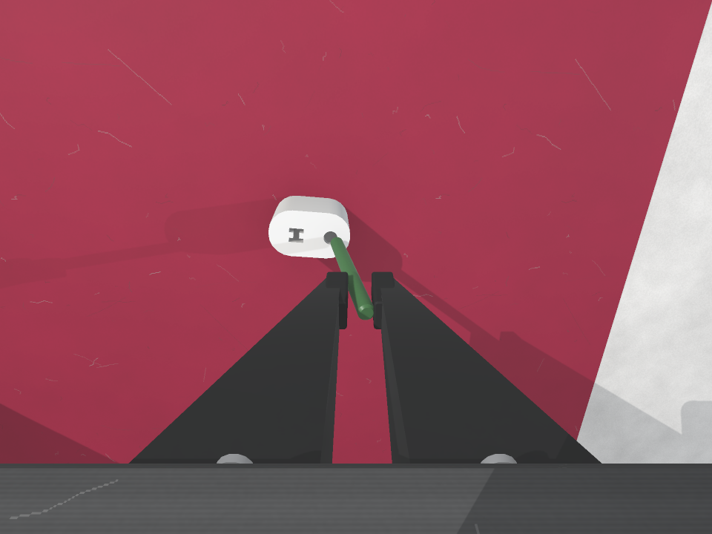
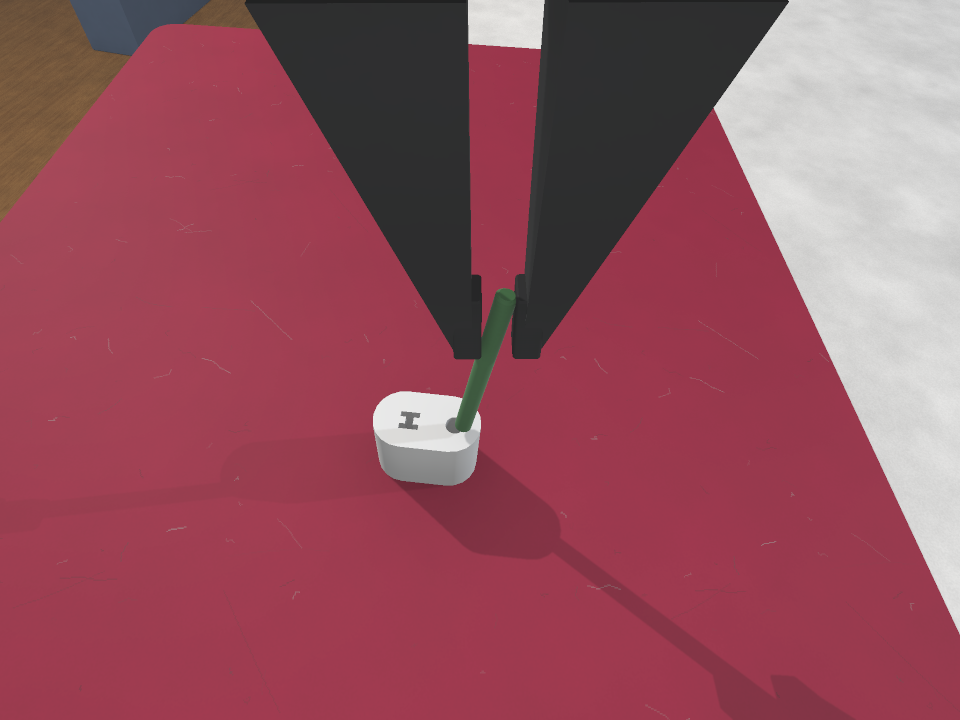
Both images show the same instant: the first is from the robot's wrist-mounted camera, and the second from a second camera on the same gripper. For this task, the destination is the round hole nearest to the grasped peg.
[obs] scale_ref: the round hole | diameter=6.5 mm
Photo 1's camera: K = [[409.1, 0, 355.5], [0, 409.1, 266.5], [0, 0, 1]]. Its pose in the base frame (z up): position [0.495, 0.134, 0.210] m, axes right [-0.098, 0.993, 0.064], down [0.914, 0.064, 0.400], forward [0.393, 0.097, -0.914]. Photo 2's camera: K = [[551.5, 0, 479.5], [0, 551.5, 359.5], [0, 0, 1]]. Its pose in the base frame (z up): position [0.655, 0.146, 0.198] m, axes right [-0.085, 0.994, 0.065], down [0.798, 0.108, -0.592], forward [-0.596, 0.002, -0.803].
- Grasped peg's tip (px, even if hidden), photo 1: [336, 242]
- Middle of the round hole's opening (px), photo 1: [330, 237]
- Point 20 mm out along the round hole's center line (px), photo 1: [330, 253]
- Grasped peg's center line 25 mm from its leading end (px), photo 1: [345, 262]
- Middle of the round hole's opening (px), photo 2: [454, 425]
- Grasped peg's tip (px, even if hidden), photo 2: [462, 425]
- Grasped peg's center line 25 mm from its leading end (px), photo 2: [476, 386]
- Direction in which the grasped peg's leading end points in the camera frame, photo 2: [-0.19, 0.58, 0.79]
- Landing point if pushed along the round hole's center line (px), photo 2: [462, 429]
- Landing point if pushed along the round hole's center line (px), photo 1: [336, 240]

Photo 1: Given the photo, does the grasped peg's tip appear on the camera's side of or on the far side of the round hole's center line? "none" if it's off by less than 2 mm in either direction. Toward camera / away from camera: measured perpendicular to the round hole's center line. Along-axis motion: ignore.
none

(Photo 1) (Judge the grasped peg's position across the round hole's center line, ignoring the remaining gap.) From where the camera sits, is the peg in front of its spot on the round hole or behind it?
behind

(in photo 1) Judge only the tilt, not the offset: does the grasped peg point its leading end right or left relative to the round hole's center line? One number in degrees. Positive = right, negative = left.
-7

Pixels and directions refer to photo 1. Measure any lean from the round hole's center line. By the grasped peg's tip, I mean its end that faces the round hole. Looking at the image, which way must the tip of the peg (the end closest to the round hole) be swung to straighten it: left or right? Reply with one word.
right

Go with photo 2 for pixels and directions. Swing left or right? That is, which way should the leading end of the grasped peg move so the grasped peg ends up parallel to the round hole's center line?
Right
